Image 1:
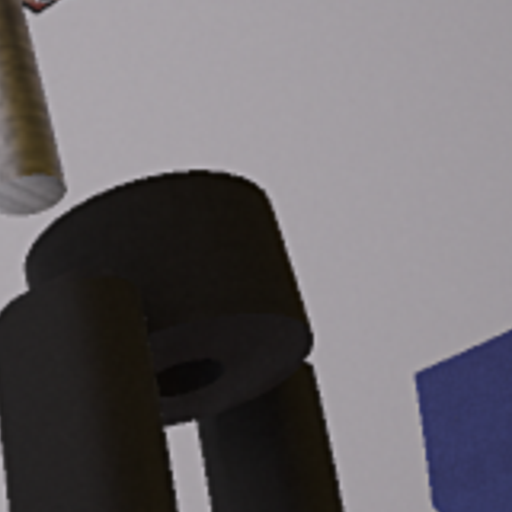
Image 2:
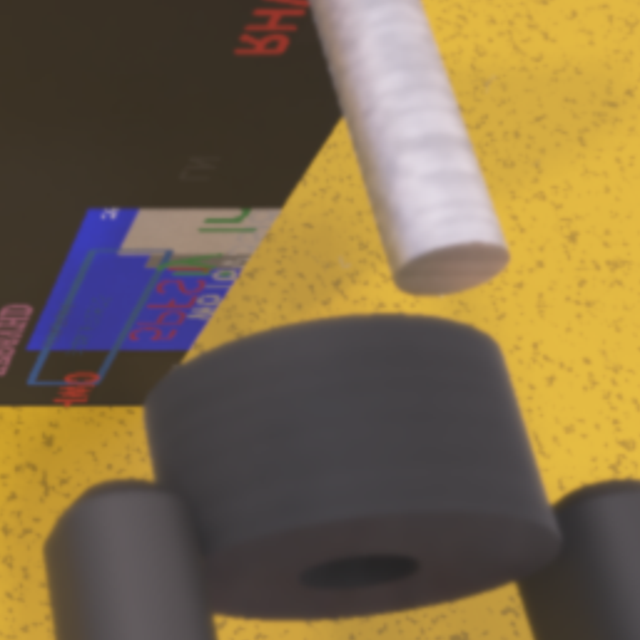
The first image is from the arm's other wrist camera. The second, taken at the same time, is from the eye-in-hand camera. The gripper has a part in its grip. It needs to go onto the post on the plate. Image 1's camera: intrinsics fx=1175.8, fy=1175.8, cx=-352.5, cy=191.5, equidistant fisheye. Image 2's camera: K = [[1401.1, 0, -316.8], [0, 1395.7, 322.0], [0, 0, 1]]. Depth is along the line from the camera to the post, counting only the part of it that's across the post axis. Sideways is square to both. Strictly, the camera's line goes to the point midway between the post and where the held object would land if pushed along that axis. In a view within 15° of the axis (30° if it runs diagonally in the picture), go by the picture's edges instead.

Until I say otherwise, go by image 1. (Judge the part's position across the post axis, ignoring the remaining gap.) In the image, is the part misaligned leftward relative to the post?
No
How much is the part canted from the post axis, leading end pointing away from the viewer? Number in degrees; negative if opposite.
1
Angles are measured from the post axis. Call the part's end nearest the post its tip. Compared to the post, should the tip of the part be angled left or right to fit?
Right.
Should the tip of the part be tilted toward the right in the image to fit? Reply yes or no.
yes
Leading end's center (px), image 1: [148, 242]
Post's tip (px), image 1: [28, 196]
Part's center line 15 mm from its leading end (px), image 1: [181, 369]
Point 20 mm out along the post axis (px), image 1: [59, 366]
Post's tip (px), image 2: [451, 269]
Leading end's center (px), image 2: [315, 389]
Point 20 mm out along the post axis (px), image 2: [524, 496]
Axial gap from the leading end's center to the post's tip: 6.8 mm
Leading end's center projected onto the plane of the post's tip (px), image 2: [297, 319]
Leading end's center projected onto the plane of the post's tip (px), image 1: [135, 188]
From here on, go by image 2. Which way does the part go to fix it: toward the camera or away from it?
Toward the camera, 2.4 mm.
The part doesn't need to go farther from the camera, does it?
No, it doesn't.
